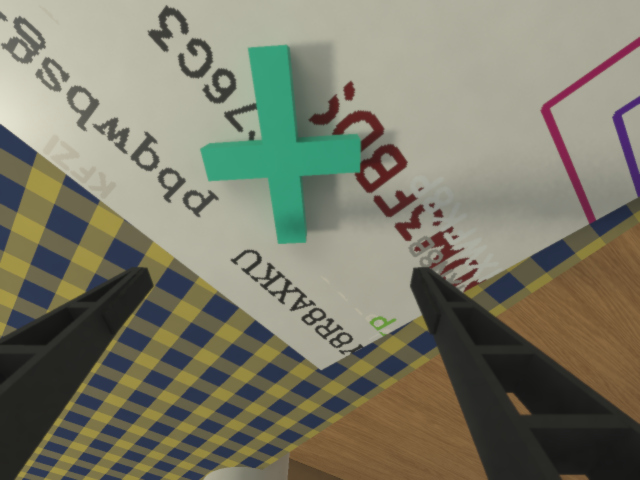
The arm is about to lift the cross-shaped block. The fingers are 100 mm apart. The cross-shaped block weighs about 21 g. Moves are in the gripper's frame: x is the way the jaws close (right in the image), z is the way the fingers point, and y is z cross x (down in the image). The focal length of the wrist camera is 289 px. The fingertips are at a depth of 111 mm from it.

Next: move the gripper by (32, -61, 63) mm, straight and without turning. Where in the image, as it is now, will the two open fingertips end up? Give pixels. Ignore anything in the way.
(251, 91) and (463, 90)

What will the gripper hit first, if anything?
The cross-shaped block

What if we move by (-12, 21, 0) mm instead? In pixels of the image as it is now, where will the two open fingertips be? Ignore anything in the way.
(138, 316) and (375, 317)

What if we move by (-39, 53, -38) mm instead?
(31, 459) and (308, 460)

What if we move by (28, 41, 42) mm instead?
(256, 290) and (428, 290)

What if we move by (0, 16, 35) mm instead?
(194, 260) and (387, 260)

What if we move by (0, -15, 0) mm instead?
(139, 243) and (417, 243)

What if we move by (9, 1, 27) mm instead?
(199, 243) and (413, 243)

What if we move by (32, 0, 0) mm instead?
(235, 276) and (495, 276)
